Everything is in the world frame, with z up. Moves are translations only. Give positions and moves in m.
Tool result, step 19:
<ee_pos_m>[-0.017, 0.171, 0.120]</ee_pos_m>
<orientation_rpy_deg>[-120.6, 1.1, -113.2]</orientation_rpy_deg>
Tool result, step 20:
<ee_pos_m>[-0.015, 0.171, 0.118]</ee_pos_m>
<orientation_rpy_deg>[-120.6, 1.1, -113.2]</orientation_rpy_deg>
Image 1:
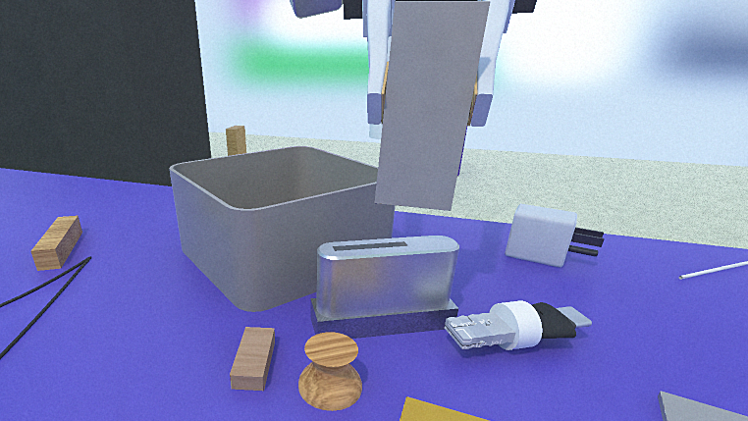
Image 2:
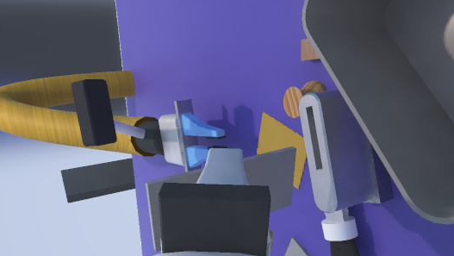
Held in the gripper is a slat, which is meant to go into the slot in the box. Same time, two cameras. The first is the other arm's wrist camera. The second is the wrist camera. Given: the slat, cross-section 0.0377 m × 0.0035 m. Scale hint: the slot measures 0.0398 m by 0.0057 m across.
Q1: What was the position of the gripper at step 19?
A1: [-0.017, 0.171, 0.120]
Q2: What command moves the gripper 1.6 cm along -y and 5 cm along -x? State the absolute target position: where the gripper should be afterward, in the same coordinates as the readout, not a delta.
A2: [-0.065, 0.155, 0.118]
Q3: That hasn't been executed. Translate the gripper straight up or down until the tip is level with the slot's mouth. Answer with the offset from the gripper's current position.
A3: [0.000, 0.000, -0.021]
